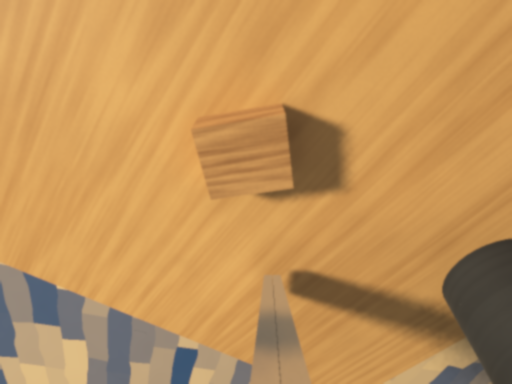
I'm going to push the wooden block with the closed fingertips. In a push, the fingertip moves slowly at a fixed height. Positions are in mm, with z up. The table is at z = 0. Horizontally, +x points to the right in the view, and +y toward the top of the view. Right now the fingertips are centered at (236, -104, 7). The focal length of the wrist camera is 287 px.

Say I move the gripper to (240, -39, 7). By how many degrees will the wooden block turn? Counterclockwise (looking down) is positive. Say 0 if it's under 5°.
51
